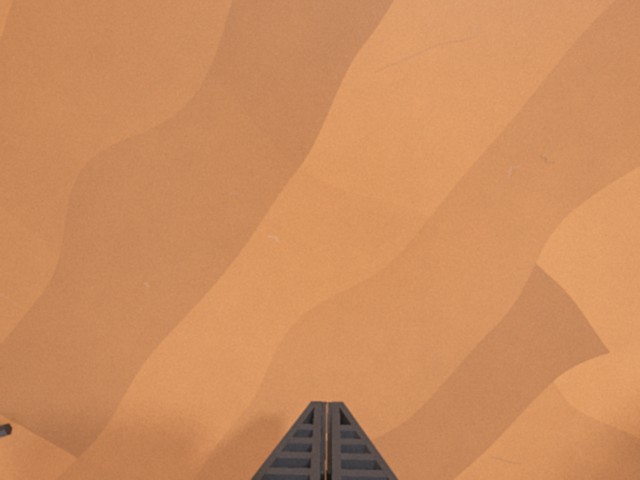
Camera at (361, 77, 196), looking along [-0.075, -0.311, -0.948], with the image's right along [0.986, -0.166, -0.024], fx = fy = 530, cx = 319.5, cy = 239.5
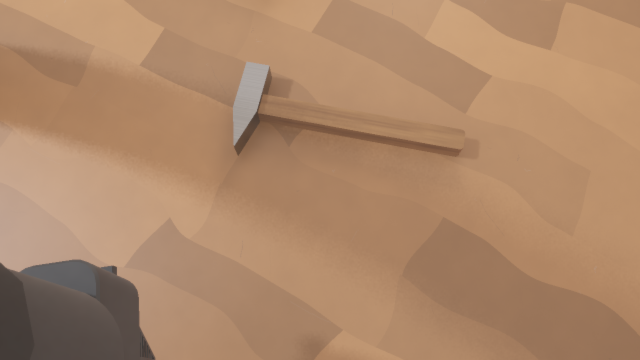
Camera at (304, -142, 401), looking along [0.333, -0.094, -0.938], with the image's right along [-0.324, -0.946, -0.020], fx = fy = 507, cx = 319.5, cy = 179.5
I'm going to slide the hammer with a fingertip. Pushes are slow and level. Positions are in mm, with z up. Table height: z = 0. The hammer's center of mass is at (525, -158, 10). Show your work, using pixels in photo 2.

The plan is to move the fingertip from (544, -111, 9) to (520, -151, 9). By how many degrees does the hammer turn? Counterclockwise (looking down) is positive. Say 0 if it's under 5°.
Center of mass: (263, 104)
Path: (207, 103) to (258, 112)
Looking along the push, its line passes 8 mm right of the center of mass.
Pushing on the right turns it counterclockwise.
Answer: 23
